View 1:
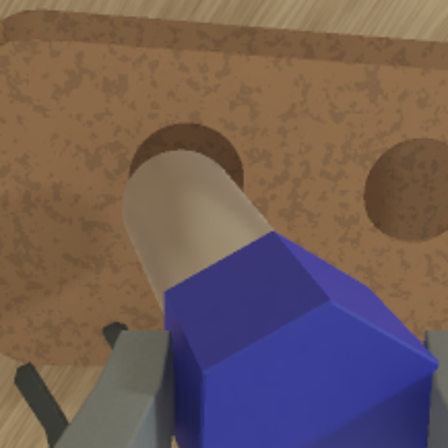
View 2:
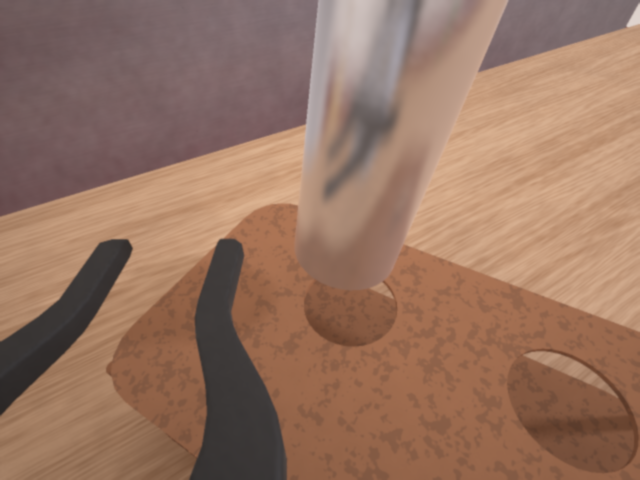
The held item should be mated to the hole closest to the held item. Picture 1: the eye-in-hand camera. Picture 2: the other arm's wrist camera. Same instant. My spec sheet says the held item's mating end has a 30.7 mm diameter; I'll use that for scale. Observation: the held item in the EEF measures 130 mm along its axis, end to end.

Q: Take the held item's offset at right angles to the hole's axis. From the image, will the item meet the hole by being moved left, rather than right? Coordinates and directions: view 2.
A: No
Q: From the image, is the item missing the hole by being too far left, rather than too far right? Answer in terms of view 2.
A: Yes
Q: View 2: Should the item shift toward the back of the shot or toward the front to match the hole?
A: Toward the front
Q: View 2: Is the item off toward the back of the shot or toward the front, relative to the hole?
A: Toward the back
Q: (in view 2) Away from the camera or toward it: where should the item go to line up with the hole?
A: Toward it
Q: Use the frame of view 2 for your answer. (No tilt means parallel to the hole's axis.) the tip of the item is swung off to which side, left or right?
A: left
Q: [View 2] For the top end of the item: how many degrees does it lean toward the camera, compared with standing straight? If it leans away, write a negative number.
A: -2°
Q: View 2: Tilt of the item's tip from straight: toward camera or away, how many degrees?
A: Toward, 2°
